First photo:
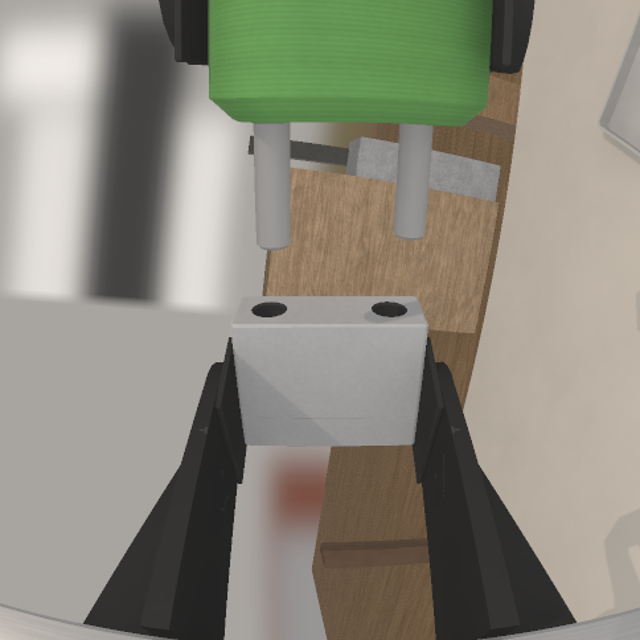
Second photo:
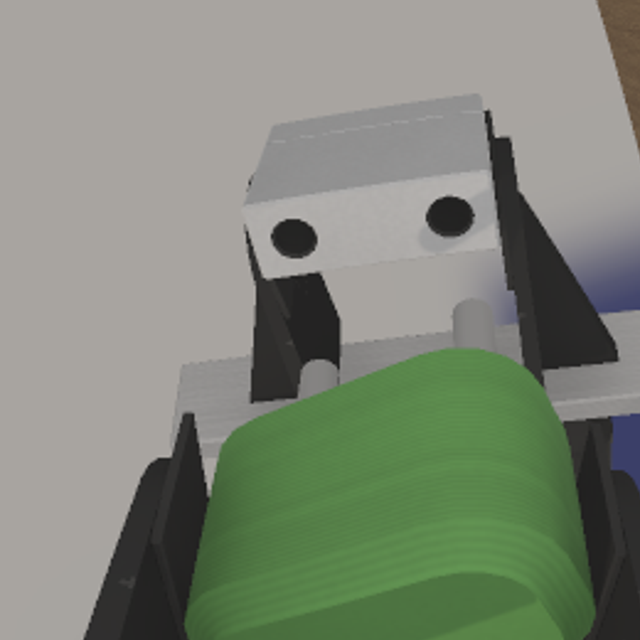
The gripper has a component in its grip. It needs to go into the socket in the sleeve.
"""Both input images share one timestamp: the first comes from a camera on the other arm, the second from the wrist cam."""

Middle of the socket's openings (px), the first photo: (329, 309)
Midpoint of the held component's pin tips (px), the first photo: (344, 240)
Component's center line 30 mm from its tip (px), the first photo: (350, 10)
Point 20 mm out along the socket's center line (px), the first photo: (329, 182)
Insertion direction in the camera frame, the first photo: [0.00, 0.88, 0.47]
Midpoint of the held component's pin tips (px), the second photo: (394, 342)
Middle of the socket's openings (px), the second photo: (371, 227)
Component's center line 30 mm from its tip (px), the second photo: (388, 556)
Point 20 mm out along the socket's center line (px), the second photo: (359, 329)
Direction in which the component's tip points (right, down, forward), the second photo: [0.02, -0.67, 0.74]
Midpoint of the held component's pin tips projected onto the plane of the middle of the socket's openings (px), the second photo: (398, 274)
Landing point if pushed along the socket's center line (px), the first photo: (343, 330)

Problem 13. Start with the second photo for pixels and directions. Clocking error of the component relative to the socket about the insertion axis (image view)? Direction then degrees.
CCW 17 deg

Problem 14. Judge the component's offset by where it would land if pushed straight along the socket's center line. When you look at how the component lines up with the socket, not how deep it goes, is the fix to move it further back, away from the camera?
No

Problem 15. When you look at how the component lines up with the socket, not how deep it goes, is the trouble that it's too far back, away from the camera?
Yes

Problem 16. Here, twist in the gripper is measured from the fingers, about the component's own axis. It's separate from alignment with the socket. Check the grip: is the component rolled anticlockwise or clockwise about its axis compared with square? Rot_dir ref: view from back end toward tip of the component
Anticlockwise

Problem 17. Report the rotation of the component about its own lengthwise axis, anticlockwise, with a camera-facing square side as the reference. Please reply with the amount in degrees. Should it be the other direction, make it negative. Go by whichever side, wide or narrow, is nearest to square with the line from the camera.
+28

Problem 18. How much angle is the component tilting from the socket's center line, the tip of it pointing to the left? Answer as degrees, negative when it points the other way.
+1
